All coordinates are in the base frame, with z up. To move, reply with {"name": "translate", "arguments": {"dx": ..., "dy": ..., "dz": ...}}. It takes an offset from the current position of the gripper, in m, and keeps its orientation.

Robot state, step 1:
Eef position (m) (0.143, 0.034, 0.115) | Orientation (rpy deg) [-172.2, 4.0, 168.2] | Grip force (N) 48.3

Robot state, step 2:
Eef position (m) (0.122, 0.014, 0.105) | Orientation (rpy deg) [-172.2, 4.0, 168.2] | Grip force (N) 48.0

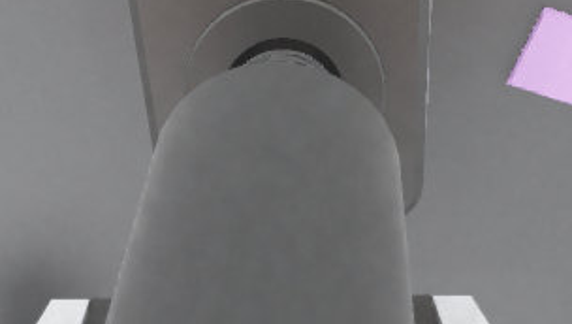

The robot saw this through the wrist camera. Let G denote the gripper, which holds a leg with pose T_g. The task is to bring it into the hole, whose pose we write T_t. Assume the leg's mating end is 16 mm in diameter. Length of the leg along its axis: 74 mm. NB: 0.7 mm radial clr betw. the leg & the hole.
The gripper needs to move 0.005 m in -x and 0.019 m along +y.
{"name": "translate", "arguments": {"dx": -0.005, "dy": 0.019, "dz": 0.000}}
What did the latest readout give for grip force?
48.0 N
